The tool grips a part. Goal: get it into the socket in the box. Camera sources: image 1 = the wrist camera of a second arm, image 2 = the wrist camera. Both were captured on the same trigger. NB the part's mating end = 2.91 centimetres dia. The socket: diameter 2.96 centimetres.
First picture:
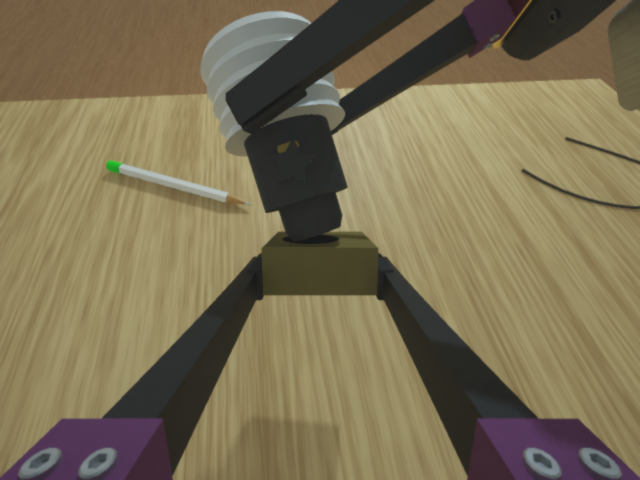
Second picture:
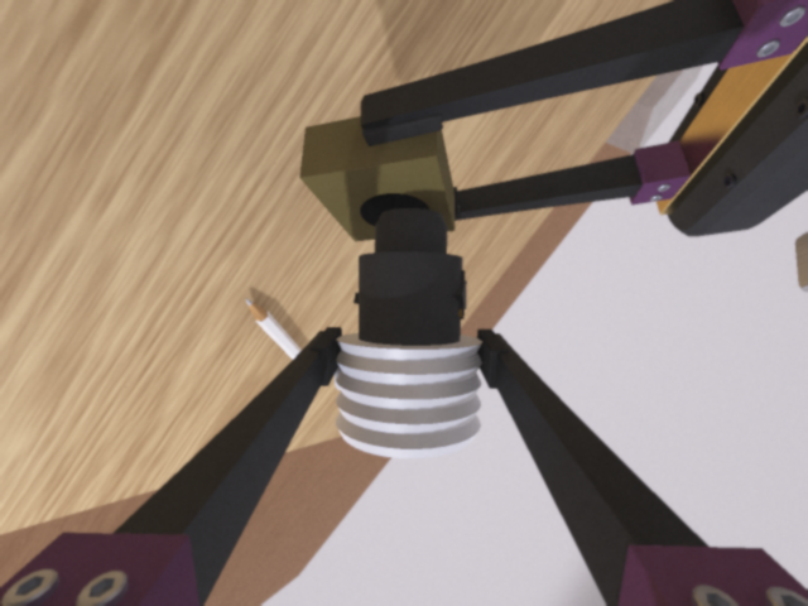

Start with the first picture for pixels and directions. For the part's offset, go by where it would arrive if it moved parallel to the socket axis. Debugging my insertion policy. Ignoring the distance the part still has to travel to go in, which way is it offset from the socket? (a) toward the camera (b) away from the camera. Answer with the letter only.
a
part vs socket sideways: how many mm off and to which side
3 mm, right
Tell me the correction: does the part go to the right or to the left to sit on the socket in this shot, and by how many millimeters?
To the left, 3 millimeters
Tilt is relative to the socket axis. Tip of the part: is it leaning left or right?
Right.
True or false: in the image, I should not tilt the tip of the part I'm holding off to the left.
False
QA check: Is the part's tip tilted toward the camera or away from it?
The tip is tilted 5° toward the camera.
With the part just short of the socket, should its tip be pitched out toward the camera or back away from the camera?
Back away from the camera
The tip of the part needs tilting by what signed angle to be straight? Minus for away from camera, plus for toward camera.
-5°
